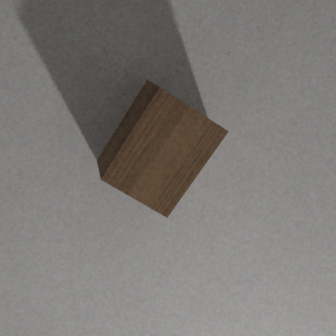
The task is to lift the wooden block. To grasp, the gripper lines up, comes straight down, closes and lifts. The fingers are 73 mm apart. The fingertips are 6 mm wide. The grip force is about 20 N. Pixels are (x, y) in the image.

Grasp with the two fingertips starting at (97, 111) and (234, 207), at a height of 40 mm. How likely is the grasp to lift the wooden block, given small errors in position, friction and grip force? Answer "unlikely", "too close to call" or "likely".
unlikely
